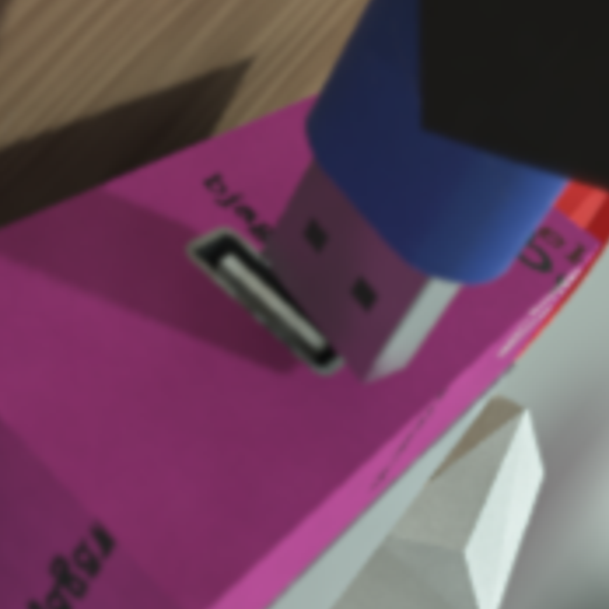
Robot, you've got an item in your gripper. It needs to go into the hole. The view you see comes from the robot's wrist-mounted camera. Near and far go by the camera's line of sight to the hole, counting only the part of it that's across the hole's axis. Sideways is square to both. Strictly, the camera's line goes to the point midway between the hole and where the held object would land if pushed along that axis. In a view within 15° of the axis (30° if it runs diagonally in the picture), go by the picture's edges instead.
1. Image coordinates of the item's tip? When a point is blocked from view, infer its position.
(329, 310)
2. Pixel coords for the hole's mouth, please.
(272, 298)
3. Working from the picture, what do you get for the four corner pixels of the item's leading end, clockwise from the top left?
(256, 254), (301, 240), (405, 367), (360, 387)
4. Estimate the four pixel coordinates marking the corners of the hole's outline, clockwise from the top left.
(190, 251), (228, 231), (355, 344), (321, 371)
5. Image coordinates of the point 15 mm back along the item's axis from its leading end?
(421, 160)
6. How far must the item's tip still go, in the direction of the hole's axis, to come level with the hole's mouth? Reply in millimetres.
2.4 mm
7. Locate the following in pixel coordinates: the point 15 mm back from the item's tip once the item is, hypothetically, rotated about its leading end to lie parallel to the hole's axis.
(434, 150)
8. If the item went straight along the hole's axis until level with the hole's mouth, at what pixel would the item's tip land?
(314, 333)
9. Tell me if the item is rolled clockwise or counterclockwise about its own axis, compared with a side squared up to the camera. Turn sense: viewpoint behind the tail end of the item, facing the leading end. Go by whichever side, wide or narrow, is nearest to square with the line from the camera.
clockwise
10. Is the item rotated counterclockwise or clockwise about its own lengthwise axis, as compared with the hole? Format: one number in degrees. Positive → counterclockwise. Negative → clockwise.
-13
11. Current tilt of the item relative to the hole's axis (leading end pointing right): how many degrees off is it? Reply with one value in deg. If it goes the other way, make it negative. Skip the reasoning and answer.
+1
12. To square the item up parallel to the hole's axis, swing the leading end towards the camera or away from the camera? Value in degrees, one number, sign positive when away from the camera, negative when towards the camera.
-8
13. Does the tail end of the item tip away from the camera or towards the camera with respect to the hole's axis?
towards
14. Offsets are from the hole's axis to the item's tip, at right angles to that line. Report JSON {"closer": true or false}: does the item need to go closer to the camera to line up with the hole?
{"closer": false}
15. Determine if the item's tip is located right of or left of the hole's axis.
right
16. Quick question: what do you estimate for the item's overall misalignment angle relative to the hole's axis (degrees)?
8°
